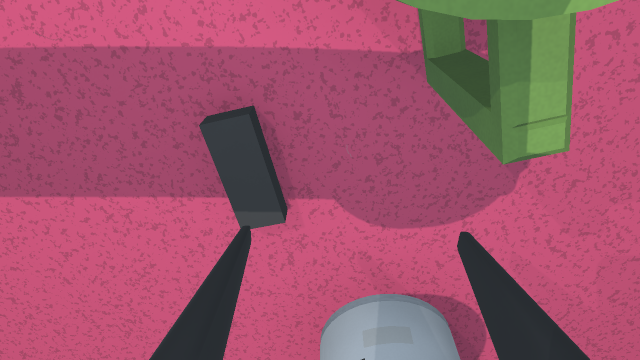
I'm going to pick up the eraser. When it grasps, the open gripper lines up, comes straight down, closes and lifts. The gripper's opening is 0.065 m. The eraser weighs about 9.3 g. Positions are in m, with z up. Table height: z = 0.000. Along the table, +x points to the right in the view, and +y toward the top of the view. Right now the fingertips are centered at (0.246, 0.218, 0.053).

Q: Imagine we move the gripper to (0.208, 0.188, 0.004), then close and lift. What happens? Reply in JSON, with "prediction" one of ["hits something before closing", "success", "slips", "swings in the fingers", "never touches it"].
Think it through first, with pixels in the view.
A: Open fingertips: (195, 224) and (334, 227)
Their height above the table: 0.004 m
Way in: clear.
The fingers overlap it by 0.007 m from their tips.
They meet a corner or a slope.
That's too steep for friction to hold.
Answer: {"prediction": "slips"}
